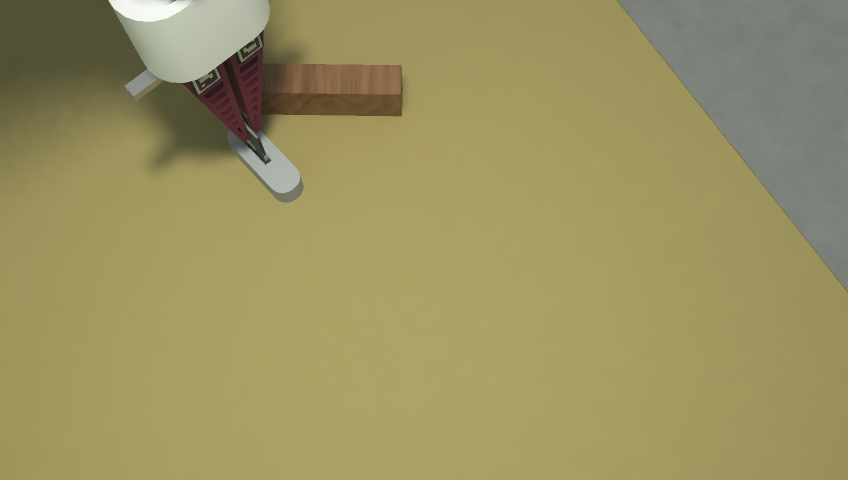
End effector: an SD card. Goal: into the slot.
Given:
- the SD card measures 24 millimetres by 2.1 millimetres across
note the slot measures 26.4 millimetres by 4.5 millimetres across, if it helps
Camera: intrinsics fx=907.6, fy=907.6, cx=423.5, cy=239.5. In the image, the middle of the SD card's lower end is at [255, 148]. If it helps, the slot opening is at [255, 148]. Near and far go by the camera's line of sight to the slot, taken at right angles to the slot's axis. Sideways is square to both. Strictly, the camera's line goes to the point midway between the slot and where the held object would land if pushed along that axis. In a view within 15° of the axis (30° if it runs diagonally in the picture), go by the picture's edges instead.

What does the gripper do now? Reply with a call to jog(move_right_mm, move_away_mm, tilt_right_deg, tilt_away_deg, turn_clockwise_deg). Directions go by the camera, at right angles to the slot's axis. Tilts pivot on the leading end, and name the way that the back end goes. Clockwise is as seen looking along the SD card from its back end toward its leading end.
jog(0.0, 0.0, 0, 0, 0)
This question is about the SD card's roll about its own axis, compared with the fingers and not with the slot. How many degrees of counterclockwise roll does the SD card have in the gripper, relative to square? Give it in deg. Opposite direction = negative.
0
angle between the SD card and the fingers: 0°
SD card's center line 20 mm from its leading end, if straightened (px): [250, 135]
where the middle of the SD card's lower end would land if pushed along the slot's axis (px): [255, 148]
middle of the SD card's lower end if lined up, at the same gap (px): [255, 148]
